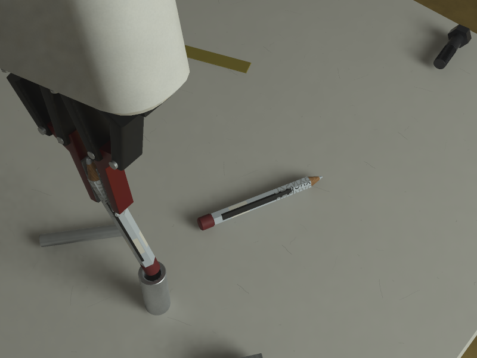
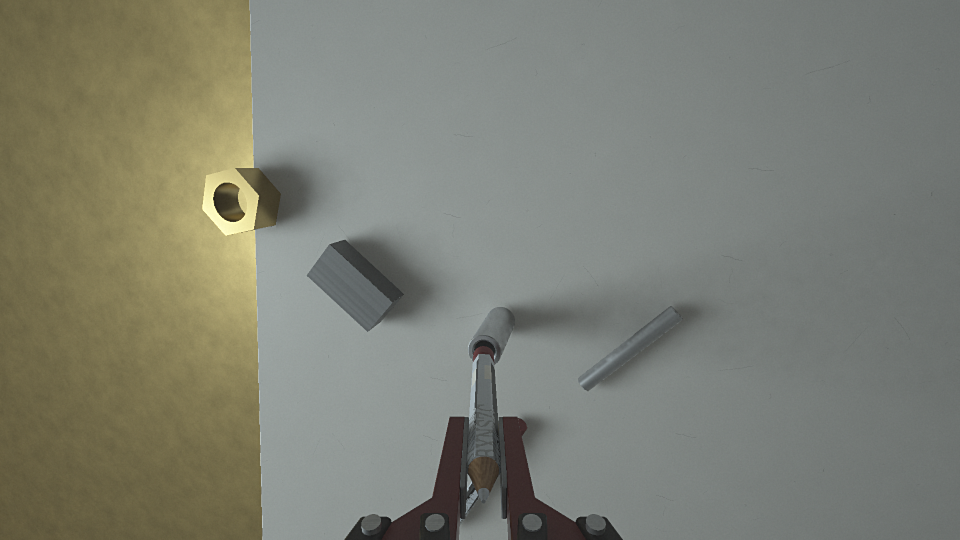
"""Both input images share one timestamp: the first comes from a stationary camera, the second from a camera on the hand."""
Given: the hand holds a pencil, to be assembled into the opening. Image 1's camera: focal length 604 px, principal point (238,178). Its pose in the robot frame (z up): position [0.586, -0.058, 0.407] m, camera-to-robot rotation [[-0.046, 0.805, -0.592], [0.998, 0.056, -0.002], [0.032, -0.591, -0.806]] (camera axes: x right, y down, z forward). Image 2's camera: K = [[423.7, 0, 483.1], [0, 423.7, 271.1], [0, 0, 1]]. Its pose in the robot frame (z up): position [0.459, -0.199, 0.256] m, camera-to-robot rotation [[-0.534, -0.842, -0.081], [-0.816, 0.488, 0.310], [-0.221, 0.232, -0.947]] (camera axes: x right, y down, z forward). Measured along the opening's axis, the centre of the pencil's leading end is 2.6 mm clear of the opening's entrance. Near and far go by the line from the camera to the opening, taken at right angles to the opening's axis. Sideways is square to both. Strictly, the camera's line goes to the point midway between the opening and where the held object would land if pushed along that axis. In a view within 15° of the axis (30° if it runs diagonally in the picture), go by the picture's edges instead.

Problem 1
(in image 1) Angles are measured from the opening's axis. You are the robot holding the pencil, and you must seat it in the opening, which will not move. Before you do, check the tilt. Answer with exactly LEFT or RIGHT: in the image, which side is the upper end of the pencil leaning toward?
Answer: LEFT
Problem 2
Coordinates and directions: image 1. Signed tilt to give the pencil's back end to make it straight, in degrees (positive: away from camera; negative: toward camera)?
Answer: -7°
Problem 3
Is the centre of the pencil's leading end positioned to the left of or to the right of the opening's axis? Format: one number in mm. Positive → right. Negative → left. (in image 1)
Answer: 0.7
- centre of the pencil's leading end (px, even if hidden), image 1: (152,269)
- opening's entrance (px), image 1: (152,272)
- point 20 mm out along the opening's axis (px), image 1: (149,257)
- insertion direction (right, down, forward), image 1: [-0.03, 0.59, 0.81]
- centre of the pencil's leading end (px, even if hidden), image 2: (483,355)
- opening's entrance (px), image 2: (484,351)
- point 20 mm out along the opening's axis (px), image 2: (475,368)
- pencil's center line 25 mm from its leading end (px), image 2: (483,374)
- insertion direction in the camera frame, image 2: [0.22, -0.23, 0.95]
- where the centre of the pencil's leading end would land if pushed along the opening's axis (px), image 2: (484,353)
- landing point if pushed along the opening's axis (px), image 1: (152,271)
